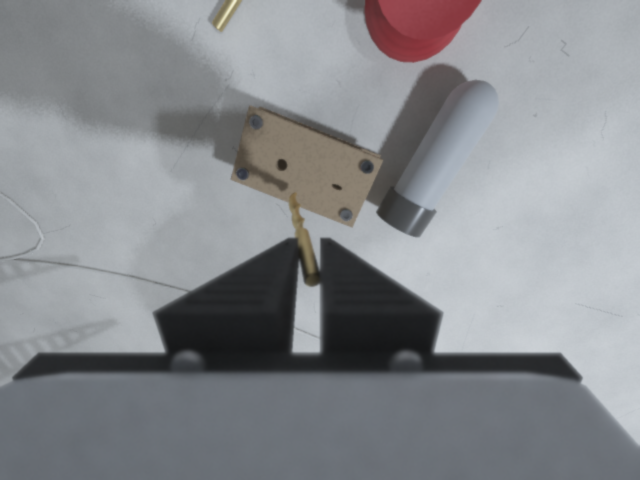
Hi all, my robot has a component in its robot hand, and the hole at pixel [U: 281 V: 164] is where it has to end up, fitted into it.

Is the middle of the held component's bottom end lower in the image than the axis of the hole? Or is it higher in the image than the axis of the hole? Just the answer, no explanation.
lower
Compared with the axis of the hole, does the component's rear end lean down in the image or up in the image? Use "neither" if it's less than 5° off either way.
down
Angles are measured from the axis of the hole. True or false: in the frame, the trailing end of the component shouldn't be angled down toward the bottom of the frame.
True
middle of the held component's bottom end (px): [292, 196]
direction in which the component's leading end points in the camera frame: [-0.17, -0.52, 0.84]
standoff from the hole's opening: 6.6 mm
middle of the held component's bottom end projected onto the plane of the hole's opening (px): [295, 193]
